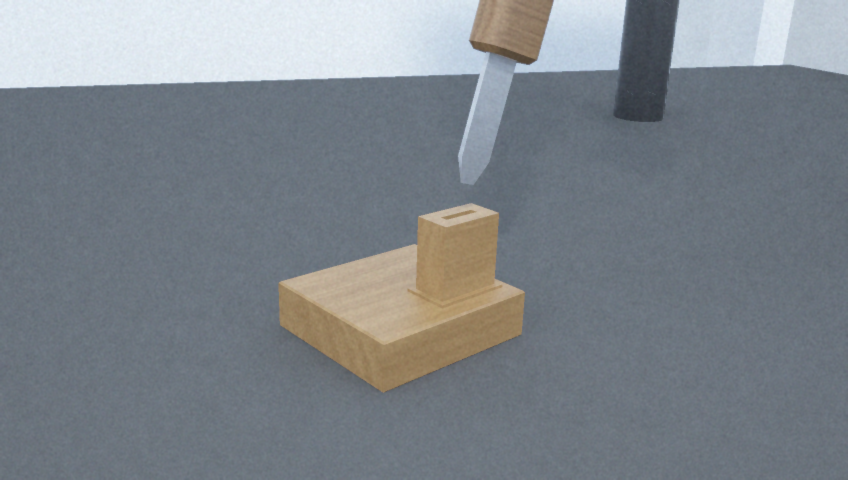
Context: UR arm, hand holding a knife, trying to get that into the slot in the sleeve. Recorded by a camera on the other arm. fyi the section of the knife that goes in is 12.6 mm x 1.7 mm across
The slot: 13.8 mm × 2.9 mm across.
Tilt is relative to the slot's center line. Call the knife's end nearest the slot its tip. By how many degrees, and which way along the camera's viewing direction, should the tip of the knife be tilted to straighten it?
10.4° away from the camera
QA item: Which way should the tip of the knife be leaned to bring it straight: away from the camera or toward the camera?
The tip should be leaned 10.4° away from the camera.
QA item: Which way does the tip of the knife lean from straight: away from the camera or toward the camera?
The tip leans 10.4° toward the camera.
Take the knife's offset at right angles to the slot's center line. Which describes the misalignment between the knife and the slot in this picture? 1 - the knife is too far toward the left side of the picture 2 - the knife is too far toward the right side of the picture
2
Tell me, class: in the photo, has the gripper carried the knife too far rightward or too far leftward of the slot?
It has carried it too far rightward.
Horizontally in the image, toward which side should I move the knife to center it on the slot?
The left.
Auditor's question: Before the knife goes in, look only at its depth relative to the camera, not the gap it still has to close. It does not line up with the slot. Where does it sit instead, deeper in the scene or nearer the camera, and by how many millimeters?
Nearer the camera, 2 mm
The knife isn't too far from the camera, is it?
No, it isn't.
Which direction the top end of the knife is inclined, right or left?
It is inclined to the right.
